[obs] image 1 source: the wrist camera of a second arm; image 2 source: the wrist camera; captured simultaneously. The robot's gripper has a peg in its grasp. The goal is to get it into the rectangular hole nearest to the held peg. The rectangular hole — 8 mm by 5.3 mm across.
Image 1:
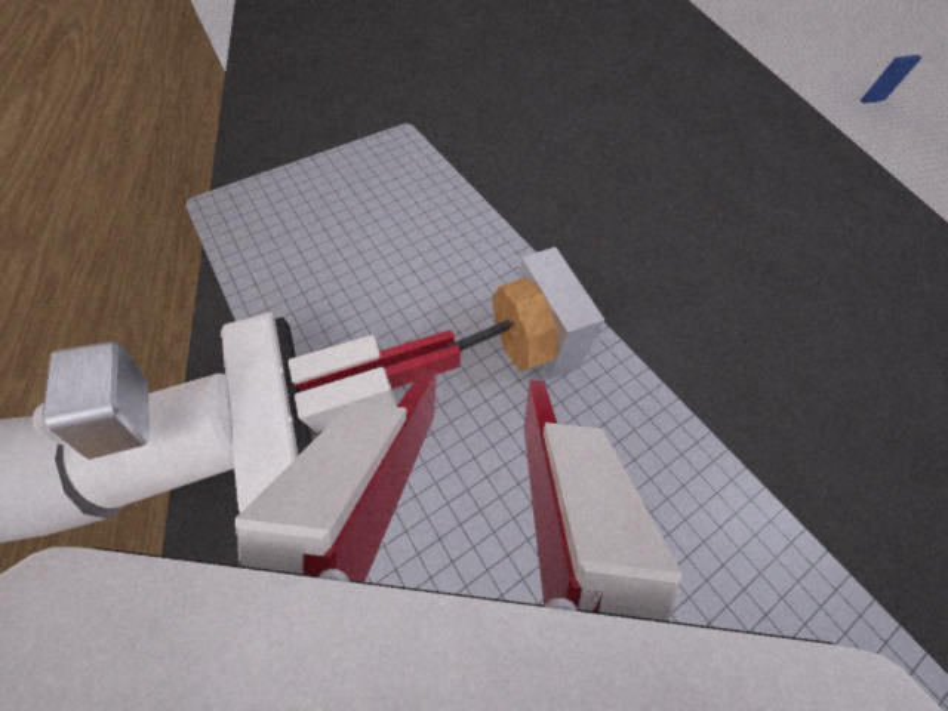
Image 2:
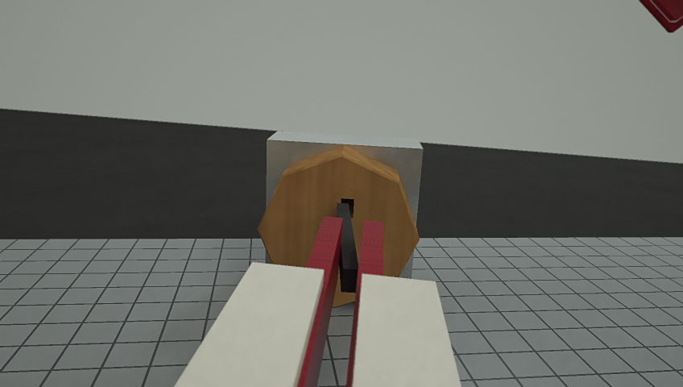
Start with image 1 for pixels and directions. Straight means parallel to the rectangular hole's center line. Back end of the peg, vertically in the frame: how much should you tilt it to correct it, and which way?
4.8°, up

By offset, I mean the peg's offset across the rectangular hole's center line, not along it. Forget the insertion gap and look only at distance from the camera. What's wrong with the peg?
Too far from the camera.

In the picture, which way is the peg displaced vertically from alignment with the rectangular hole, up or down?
Up

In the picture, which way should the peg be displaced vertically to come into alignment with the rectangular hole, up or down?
Down

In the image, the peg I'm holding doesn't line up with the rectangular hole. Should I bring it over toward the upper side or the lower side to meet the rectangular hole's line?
lower

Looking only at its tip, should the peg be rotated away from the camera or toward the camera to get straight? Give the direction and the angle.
Toward the camera, 1.8°

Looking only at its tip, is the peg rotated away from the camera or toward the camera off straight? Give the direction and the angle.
Away from the camera, 1.8°
